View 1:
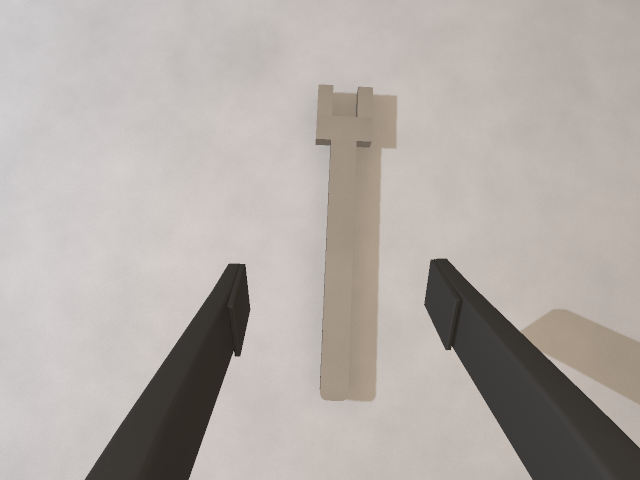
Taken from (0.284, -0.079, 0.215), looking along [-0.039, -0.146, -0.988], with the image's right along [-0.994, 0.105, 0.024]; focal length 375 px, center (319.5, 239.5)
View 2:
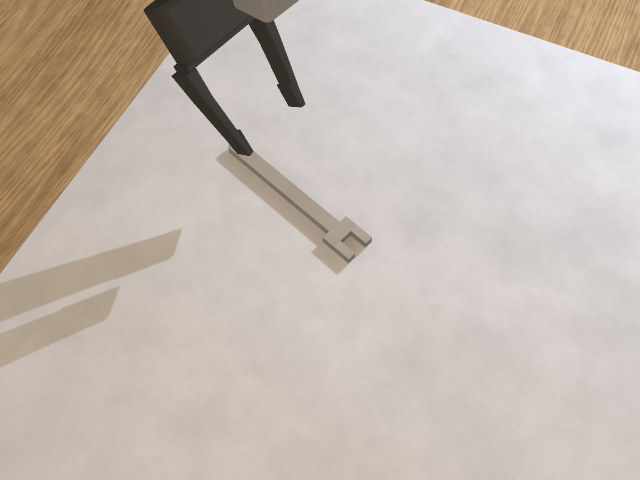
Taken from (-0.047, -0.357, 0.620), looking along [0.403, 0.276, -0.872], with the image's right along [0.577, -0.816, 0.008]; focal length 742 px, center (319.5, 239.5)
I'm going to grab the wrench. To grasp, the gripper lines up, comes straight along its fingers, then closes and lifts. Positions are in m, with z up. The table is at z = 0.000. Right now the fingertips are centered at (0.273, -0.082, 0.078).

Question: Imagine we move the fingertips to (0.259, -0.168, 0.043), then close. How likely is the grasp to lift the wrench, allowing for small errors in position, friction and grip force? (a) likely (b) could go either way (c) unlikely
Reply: c

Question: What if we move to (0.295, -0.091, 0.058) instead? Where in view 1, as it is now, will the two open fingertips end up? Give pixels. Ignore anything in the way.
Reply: (201, 273) and (358, 269)

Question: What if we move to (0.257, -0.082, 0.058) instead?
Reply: (294, 284) and (450, 280)
